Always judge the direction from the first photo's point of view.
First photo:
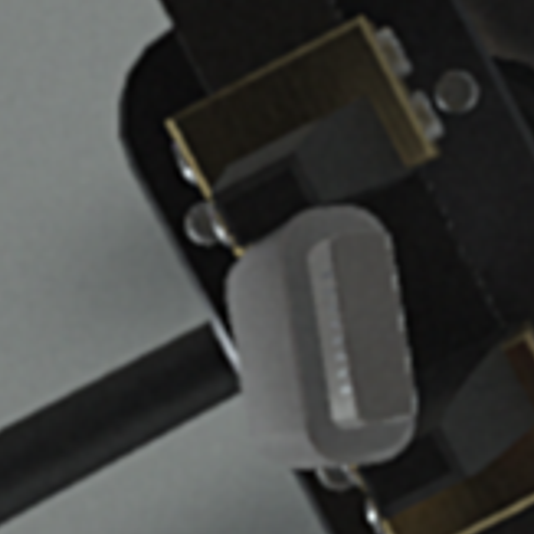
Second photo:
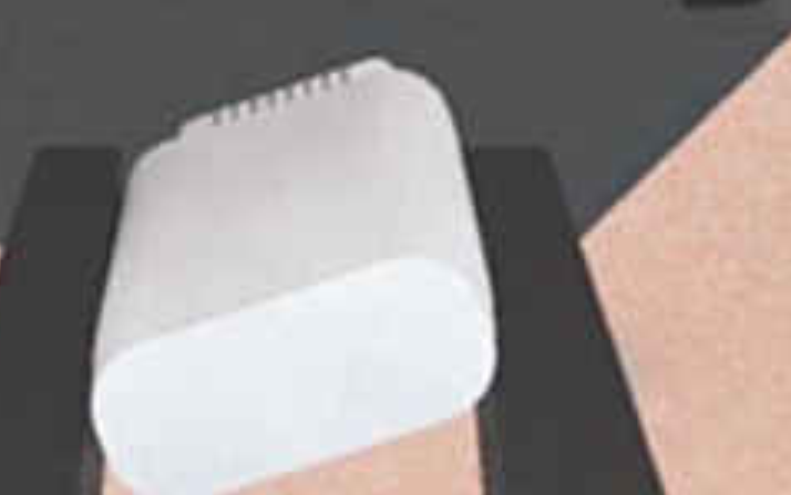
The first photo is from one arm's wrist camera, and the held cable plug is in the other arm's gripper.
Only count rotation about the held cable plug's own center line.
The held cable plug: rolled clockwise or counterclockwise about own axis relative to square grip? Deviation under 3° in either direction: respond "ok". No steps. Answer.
Clockwise

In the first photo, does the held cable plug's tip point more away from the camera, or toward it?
Toward

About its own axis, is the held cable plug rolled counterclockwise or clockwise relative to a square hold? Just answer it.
Clockwise
